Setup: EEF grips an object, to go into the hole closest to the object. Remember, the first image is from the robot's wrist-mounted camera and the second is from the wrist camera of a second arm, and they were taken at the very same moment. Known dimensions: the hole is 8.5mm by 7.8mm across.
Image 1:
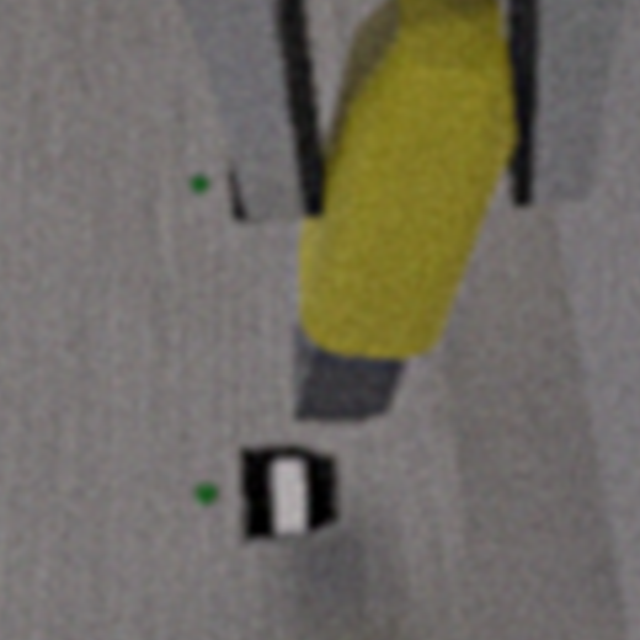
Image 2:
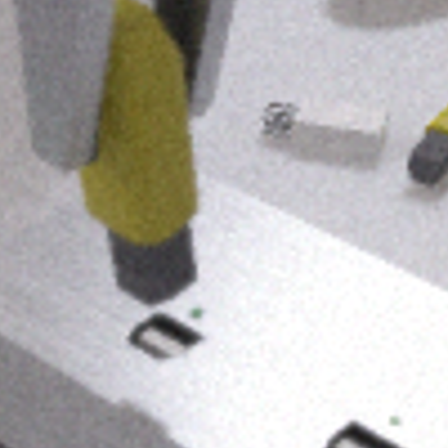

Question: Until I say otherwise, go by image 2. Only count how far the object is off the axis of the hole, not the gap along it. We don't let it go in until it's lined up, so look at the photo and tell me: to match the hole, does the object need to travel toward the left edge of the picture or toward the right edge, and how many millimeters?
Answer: Toward the right edge, 0.9 mm
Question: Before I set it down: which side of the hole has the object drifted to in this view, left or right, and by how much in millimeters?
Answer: Left, 0.9 millimeters
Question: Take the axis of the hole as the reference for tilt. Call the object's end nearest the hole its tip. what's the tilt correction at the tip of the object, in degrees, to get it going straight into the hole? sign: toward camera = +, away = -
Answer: +6°
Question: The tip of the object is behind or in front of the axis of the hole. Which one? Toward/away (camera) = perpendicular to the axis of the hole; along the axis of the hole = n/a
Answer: in front
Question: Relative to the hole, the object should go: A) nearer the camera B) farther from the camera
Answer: B
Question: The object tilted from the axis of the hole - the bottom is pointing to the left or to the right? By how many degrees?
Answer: 6° right
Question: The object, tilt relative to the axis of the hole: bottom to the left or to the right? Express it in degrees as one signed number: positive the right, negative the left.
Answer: 6
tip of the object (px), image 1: (339, 381)
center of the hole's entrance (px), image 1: (289, 491)
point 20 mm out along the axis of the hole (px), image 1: (292, 348)
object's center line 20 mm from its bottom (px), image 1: (390, 219)
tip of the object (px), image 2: (154, 283)
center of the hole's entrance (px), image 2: (162, 337)
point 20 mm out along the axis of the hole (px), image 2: (161, 209)
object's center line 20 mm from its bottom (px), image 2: (134, 156)
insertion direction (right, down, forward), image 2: [0.00, 0.75, 0.66]
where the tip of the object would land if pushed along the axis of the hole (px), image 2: (155, 359)
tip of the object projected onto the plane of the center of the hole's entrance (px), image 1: (335, 464)
